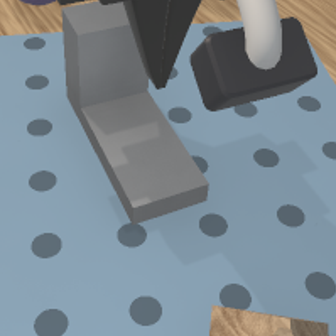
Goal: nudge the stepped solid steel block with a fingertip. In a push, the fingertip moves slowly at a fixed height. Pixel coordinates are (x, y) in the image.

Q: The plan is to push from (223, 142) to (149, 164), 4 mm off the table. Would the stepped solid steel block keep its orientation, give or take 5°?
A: No
